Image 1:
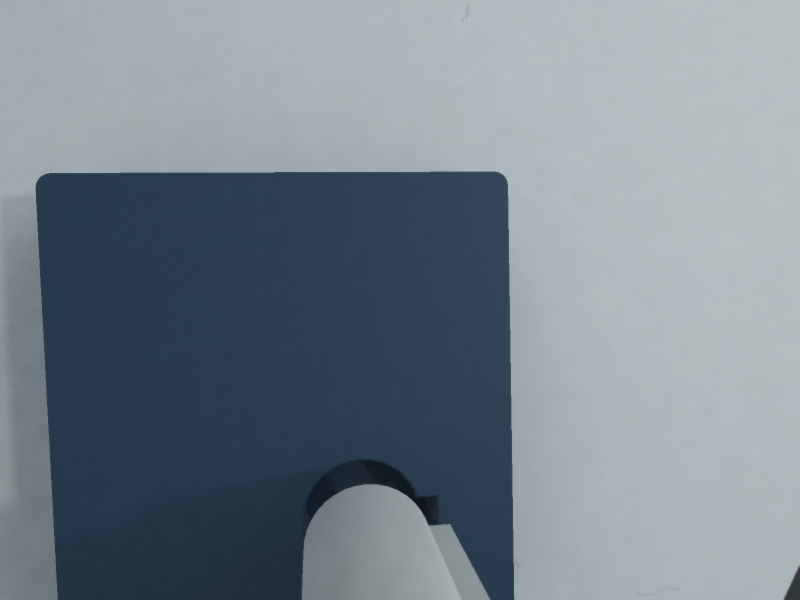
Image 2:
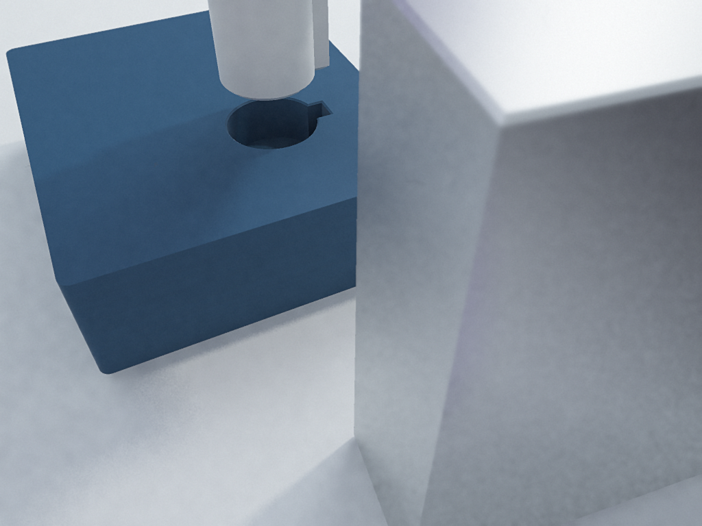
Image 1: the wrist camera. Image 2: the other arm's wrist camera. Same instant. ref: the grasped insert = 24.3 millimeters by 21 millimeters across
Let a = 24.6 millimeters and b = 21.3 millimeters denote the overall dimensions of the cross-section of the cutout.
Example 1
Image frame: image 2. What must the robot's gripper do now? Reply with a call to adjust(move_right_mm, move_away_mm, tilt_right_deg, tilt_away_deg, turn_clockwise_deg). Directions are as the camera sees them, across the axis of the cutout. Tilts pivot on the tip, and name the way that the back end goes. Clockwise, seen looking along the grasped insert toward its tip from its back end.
adjust(0.0, -0.1, 0, 0, 0)
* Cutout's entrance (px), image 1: (362, 517)
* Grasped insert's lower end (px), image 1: (367, 543)
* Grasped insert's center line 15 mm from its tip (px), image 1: (376, 589)
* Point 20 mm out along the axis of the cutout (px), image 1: (371, 568)
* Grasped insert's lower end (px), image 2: (267, 78)
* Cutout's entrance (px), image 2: (272, 121)
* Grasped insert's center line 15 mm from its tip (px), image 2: (261, 12)
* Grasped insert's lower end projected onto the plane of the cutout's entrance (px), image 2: (272, 121)
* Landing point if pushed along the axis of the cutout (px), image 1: (362, 517)
